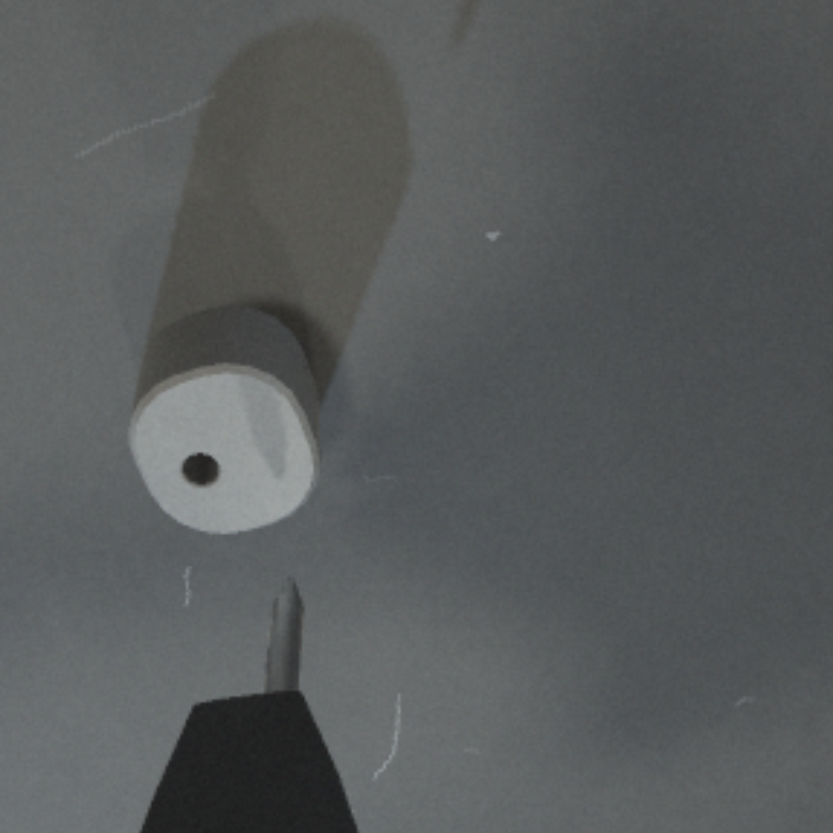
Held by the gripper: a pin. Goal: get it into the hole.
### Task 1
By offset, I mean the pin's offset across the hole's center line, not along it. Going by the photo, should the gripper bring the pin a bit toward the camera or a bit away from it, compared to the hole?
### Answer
A bit toward the camera, 9.4 mm.
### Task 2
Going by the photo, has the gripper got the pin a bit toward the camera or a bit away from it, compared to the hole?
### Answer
A bit away from the camera, 9.4 mm.
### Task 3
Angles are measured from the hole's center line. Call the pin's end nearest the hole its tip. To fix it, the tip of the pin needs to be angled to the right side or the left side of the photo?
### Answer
It needs to be angled to the left side.
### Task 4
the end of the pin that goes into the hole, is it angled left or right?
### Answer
right
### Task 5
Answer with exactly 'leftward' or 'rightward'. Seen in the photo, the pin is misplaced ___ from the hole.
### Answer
rightward
